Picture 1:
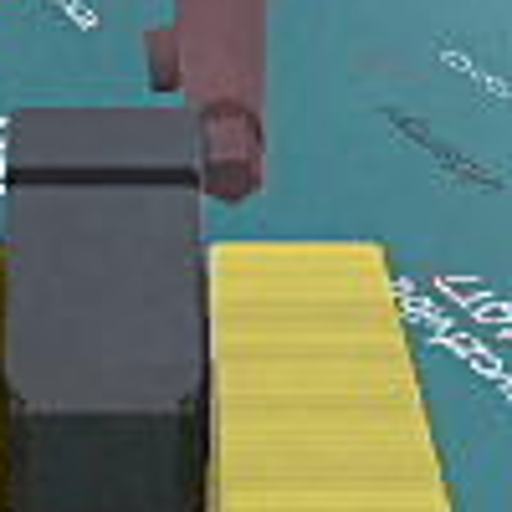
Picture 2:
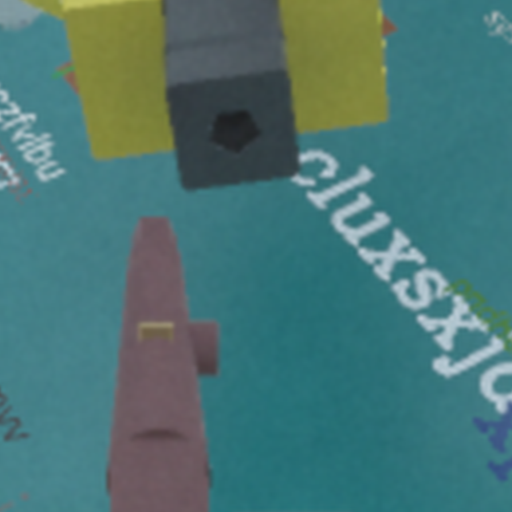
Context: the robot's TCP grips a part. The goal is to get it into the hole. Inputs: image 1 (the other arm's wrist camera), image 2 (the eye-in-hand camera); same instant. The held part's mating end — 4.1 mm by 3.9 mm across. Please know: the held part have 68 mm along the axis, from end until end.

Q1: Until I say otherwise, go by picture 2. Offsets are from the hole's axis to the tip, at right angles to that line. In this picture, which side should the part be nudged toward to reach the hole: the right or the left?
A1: It should be nudged toward the right.
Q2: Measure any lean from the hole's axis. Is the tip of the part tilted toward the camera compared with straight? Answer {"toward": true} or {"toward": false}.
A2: {"toward": true}
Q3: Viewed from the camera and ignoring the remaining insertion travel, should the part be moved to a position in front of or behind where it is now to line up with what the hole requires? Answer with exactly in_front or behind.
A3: in_front
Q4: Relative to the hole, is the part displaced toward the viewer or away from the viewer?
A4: Away from the viewer
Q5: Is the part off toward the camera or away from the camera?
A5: away from the camera
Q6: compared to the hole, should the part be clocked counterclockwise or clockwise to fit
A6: counterclockwise
